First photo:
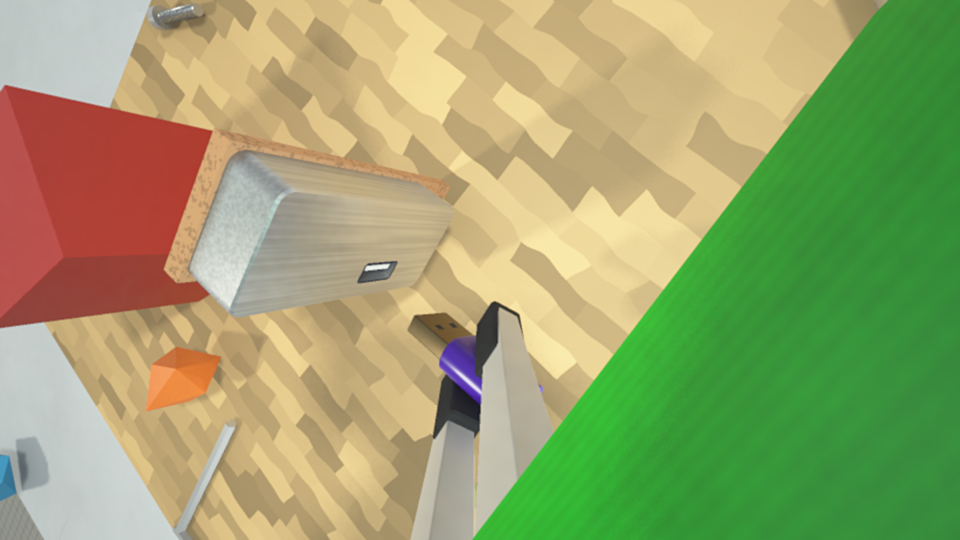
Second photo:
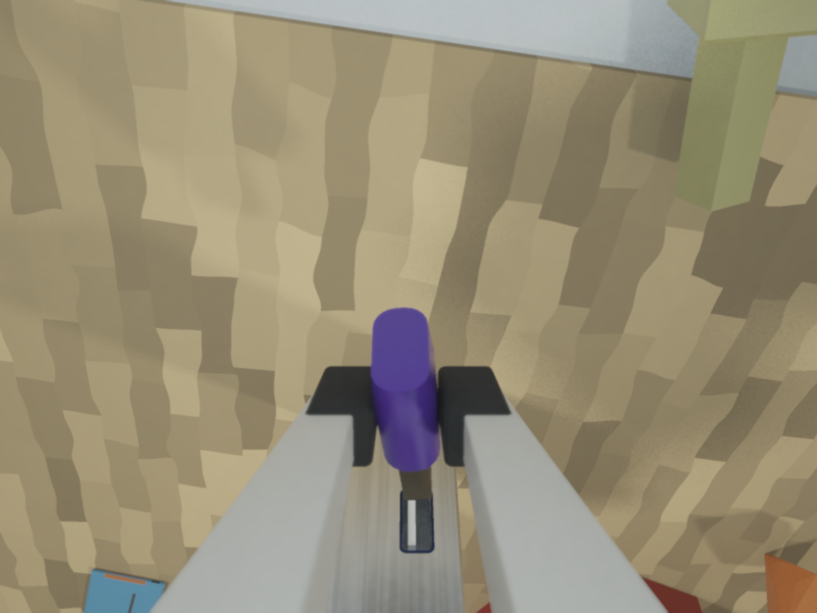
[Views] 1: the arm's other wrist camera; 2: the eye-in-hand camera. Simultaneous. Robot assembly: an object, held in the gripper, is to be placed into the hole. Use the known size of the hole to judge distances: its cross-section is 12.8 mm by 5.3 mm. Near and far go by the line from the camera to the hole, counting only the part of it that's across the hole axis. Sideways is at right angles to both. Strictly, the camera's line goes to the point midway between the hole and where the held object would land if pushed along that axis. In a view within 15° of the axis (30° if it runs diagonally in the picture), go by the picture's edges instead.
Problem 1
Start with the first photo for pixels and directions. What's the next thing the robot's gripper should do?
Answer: Tilt the object's back end 11° away from the camera, pivoting on its tip. Shift the object 1.7 mm up in the image and 3.4 mm away from the camera. Then guide it straight in.
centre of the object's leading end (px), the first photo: (426,320)
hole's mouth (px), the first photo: (378,271)
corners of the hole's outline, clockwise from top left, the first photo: (366,264), (396,262), (388,277), (358,282)
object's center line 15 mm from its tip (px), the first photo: (470,357)
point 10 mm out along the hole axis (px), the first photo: (405,294)
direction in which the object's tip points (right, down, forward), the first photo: [-0.72, -0.51, 0.48]
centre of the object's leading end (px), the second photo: (417,465)
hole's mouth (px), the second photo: (416,519)
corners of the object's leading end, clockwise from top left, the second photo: (403,434), (430,432), (432,499), (403,500)
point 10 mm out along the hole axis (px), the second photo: (417,486)
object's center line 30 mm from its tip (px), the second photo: (401,353)
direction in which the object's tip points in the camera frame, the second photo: [0.08, 0.66, 0.75]
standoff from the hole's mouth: 20.3 mm
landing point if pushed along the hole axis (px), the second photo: (416,537)
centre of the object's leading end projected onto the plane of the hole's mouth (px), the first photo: (369,272)
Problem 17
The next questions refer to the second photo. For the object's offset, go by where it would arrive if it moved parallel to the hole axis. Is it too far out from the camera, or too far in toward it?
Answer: Too far in toward the camera, 3.8 mm.
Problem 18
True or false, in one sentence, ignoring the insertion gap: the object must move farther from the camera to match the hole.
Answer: True, it must move farther from the camera.
